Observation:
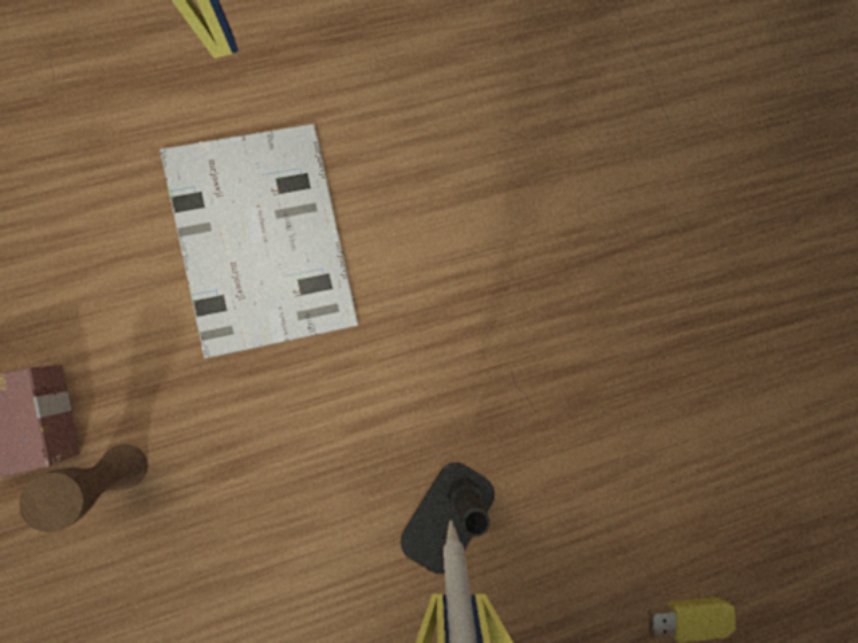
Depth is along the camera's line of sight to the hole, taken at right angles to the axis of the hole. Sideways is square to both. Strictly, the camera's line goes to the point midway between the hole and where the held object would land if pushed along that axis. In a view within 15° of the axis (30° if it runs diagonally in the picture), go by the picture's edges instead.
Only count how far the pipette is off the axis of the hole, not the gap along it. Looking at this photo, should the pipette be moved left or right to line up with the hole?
It should be moved right.
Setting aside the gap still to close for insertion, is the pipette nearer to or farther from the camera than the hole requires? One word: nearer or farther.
nearer
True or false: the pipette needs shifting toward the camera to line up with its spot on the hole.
False
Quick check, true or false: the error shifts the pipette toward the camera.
True
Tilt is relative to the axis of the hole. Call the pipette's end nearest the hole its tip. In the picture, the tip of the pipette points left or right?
right
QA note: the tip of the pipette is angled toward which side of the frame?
Right
